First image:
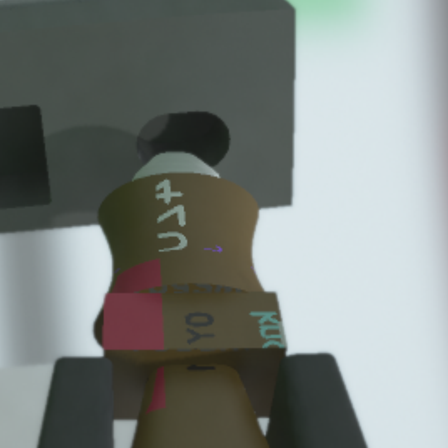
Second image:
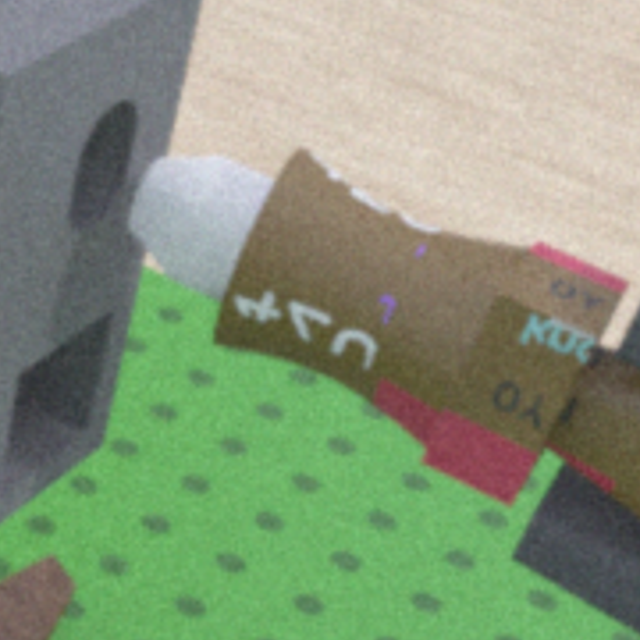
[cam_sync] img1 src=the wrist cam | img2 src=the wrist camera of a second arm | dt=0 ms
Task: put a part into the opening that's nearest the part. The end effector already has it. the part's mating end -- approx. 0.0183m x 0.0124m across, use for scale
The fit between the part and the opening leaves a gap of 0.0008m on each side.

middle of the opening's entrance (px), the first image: [183, 143]
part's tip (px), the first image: [174, 167]
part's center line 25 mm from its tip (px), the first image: [181, 245]
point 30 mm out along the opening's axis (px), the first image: [206, 211]
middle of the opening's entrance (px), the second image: [103, 167]
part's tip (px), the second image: [145, 193]
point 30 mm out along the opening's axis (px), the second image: [300, 263]
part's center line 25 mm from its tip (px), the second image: [318, 275]
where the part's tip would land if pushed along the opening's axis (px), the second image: [111, 177]
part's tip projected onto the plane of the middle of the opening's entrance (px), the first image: [171, 156]

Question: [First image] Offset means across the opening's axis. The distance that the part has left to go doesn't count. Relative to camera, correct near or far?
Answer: Near

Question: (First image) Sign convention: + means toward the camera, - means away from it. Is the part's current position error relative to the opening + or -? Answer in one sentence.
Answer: The error is -.

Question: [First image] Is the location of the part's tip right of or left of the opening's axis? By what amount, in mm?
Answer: 3.3 mm left

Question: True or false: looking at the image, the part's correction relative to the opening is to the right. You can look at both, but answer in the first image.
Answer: True

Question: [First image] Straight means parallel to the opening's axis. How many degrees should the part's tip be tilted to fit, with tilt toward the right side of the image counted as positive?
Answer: -7°

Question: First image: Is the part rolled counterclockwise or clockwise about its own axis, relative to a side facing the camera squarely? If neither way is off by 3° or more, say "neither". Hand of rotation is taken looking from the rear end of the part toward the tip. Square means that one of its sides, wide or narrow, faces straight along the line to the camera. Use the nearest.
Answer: clockwise

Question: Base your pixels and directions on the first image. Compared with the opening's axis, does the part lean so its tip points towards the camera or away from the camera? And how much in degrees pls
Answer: 7° towards

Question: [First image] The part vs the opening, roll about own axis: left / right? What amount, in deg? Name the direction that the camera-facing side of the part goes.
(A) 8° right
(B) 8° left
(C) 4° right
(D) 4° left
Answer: C

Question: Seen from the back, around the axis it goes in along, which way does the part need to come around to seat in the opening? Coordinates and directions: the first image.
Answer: Counterclockwise
